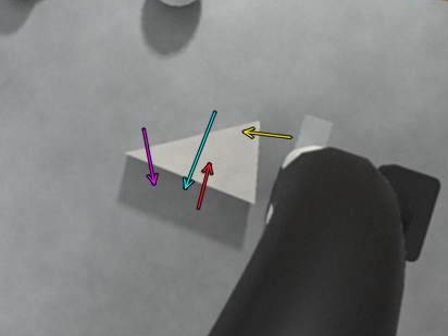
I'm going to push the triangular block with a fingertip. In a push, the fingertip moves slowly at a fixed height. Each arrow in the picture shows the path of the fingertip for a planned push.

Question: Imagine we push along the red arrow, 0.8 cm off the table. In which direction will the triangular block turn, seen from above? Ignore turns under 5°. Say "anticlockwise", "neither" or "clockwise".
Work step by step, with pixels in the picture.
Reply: The push goes from (198, 208) to (209, 164).
In the picture, it goes mostly up.
The center of mass is at (212, 159).
The push's line passes through the center of mass.
Pushing up, through the center of mass, slides it with almost no turn.
Answer: neither
